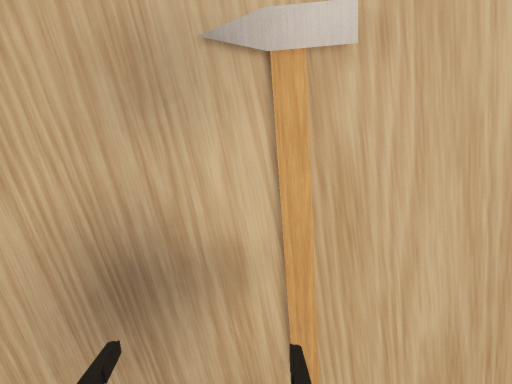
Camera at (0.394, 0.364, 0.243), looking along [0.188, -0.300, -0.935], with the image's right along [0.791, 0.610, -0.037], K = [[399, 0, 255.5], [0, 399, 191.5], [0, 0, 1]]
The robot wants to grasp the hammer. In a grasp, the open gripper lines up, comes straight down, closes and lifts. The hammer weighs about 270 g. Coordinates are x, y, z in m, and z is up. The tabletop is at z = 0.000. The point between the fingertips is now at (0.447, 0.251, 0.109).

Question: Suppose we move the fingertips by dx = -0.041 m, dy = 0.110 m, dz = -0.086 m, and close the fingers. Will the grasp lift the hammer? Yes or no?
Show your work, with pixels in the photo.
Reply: Open fingertips: (219, 61) and (356, 60)
Their height above the table: 0.022 m
Way in: clear.
Between the pads: nothing. They close 0.007 m short of it.
Answer: No

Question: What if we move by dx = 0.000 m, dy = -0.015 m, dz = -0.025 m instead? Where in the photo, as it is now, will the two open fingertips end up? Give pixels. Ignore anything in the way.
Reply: (123, 329) and (267, 332)

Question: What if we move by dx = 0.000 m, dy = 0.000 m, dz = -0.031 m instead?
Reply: (142, 301) and (286, 303)

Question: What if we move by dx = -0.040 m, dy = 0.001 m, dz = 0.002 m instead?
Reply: (34, 297) and (211, 300)

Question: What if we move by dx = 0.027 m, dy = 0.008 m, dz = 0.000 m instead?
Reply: (183, 366) and (350, 370)
